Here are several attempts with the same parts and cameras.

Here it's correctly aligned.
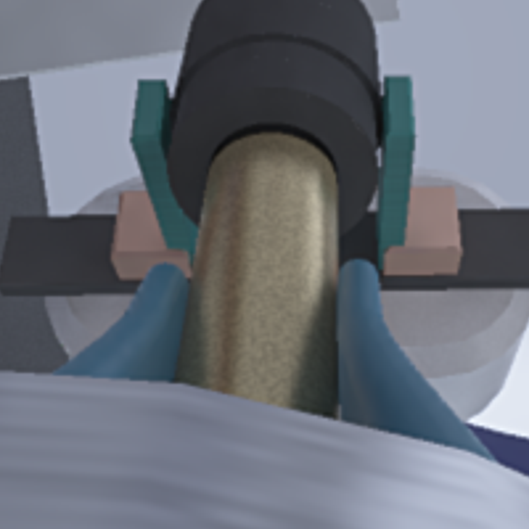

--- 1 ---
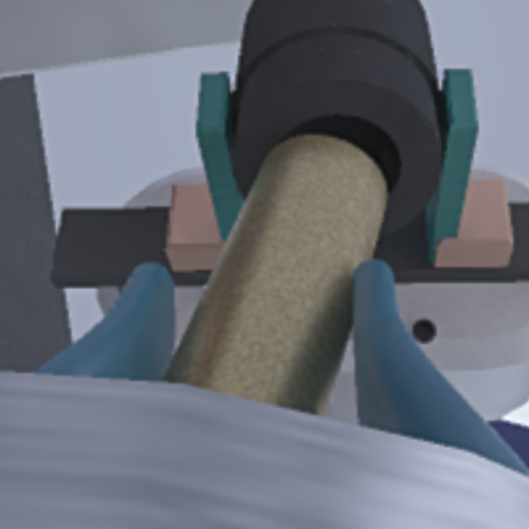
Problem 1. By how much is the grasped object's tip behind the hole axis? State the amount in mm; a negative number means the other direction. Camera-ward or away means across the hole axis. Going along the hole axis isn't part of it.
0
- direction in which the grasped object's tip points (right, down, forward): [0.22, -0.53, 0.82]
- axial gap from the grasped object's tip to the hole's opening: 4 mm

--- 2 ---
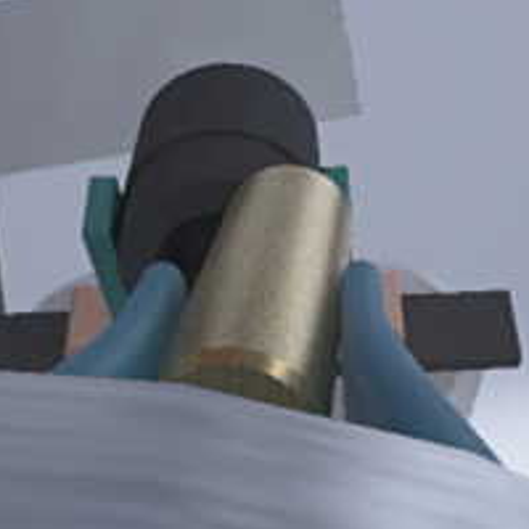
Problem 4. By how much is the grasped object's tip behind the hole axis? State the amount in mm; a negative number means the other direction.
-11
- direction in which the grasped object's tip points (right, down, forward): [0.07, -0.26, 0.96]
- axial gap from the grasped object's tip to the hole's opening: 2 mm

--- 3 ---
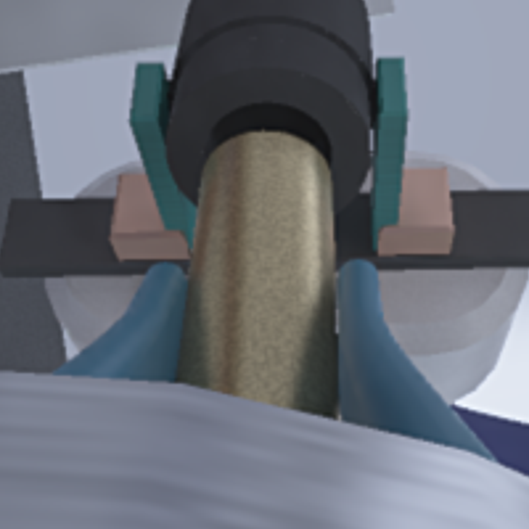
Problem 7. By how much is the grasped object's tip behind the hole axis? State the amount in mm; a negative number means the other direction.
0
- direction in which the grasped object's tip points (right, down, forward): [-0.03, -0.56, 0.83]
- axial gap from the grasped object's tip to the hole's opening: 6 mm

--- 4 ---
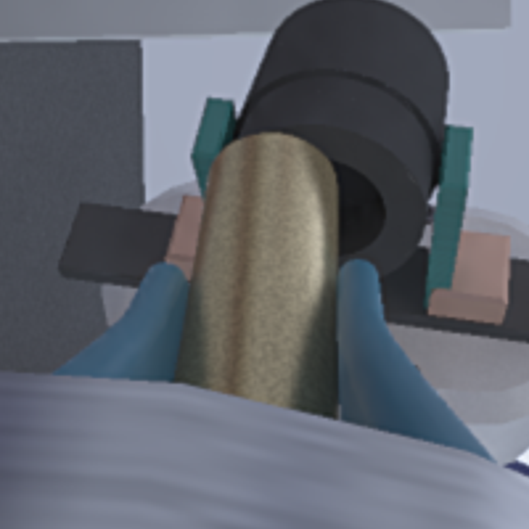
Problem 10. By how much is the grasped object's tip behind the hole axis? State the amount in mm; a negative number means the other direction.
-4
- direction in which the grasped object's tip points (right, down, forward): [0.00, -0.54, 0.84]
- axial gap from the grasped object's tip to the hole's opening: 2 mm

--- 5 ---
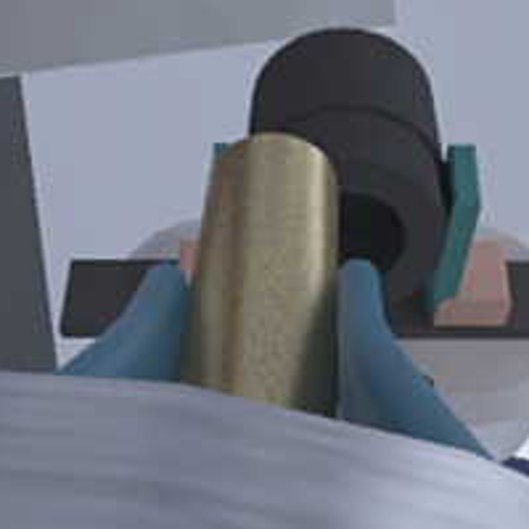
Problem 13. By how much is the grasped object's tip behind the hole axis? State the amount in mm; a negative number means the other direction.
-13
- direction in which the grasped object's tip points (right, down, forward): [0.00, -0.54, 0.84]
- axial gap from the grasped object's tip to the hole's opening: 1 mm

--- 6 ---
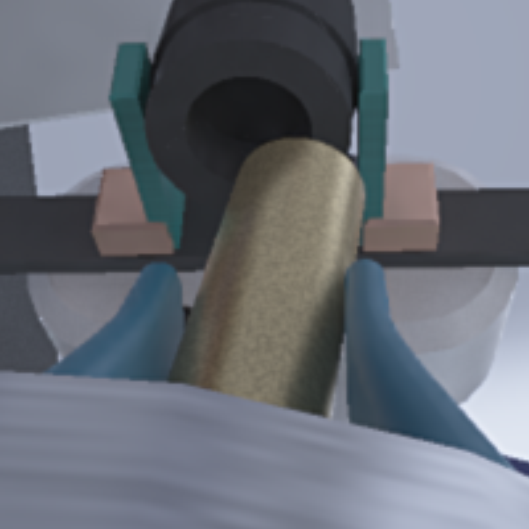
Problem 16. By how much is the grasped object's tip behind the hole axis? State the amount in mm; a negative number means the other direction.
5
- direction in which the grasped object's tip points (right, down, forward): [0.12, -0.49, 0.86]
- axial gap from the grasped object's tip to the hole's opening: 7 mm

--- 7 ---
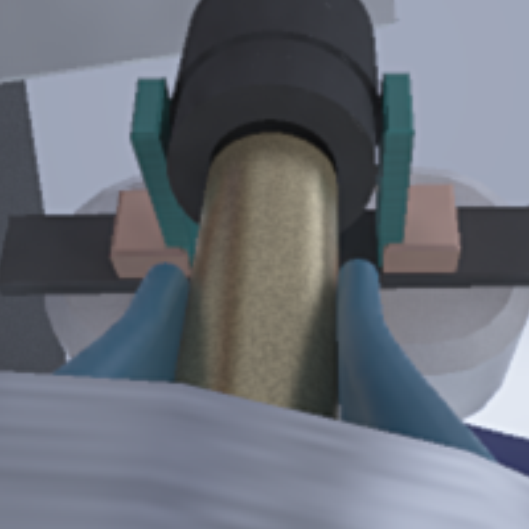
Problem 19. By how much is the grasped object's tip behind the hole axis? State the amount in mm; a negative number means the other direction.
0
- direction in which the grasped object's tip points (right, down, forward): [0.00, -0.54, 0.84]
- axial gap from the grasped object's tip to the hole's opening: 2 mm
